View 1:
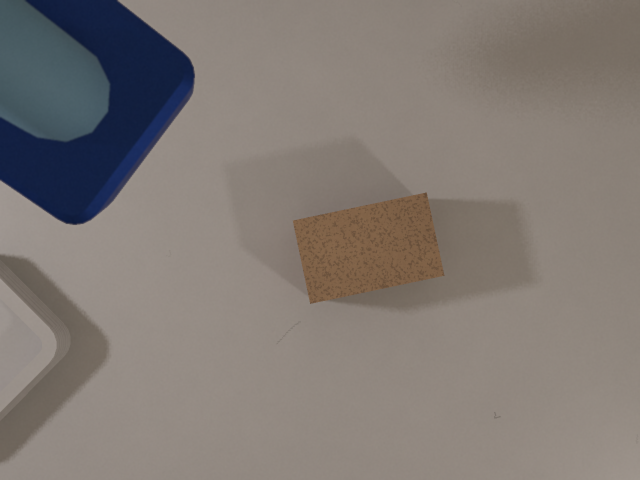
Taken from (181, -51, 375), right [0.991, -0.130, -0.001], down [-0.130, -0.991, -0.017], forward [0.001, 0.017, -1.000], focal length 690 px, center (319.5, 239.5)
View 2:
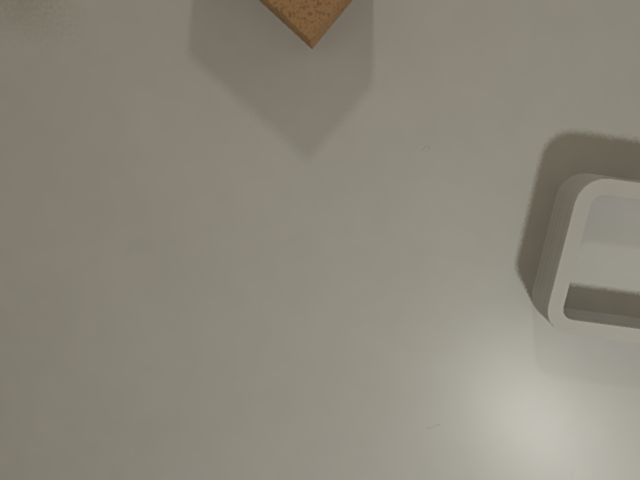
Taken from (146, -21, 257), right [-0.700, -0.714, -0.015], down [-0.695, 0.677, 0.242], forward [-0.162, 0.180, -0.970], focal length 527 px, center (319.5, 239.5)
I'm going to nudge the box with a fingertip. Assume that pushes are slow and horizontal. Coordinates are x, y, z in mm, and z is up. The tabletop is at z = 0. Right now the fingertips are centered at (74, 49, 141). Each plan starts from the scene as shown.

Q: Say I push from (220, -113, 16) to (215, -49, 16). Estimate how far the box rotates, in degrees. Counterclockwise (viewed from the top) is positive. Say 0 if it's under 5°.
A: 41

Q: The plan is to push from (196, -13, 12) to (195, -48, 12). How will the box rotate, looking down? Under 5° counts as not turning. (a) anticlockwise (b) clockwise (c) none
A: a

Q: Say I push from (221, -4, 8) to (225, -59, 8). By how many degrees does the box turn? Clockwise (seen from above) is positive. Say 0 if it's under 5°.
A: 47

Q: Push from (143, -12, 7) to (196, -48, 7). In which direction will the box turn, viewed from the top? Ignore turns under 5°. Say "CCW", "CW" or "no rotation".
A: CCW

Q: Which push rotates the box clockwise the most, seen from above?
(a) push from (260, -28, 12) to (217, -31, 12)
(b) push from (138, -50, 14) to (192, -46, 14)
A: (b)

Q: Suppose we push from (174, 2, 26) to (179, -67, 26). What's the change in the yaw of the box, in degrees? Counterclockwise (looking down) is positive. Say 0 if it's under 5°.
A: 49
